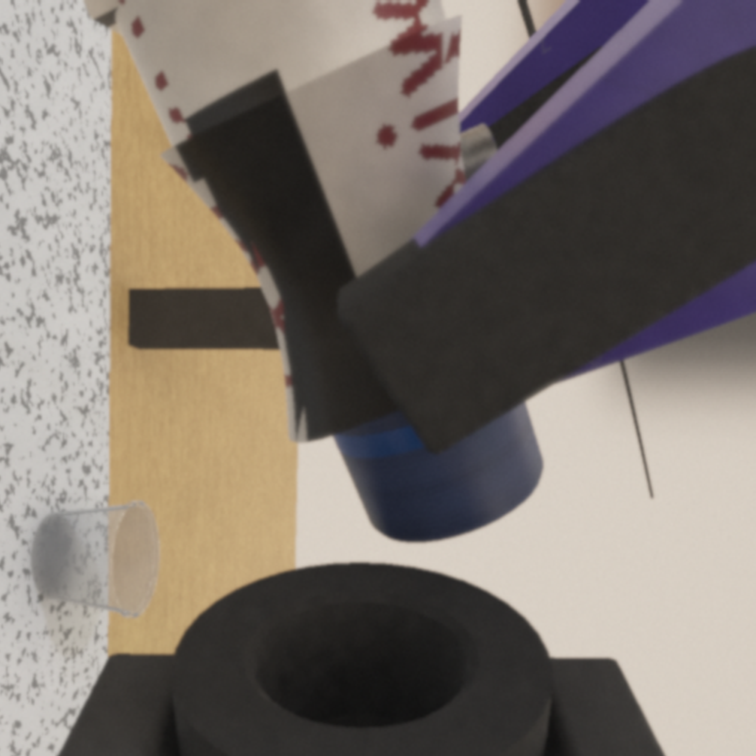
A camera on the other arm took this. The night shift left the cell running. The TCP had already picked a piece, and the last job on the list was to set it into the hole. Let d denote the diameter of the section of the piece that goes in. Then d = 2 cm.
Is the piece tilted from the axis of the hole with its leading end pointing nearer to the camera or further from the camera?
Further
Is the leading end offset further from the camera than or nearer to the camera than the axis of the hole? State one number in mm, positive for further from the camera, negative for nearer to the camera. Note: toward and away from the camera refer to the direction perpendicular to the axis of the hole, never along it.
18.2
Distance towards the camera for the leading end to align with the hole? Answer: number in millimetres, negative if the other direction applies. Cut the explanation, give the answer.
18.2
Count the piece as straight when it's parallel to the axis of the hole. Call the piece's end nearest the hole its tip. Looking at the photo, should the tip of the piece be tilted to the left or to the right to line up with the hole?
To the left.
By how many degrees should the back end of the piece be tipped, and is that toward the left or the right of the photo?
21°, toward the right.
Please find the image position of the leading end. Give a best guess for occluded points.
(456, 494)
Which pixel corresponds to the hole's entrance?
(360, 650)
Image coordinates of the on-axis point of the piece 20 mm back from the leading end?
(393, 324)
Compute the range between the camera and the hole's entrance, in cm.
7.4 cm
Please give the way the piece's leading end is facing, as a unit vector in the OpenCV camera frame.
[0.37, 0.83, 0.41]
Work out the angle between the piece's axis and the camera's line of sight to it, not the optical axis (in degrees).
65
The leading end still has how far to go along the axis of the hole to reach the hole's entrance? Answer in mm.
8.7 mm
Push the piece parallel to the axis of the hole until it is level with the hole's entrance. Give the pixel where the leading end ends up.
(451, 563)
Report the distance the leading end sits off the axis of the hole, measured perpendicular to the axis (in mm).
20.3
